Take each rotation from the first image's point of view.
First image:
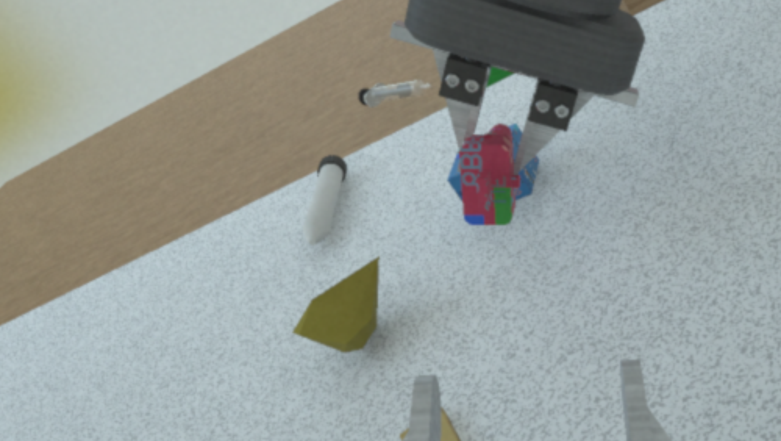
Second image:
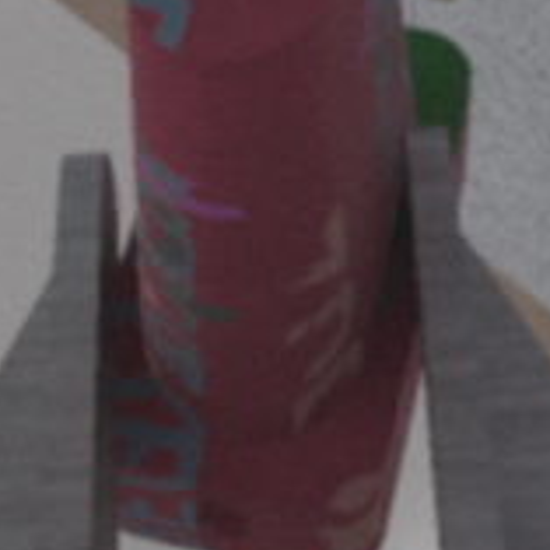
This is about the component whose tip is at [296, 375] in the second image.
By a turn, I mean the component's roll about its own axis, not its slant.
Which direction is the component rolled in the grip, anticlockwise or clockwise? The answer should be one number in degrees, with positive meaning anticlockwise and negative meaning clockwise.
17
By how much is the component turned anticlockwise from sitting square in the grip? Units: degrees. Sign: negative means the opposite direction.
17
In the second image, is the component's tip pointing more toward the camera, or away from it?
away
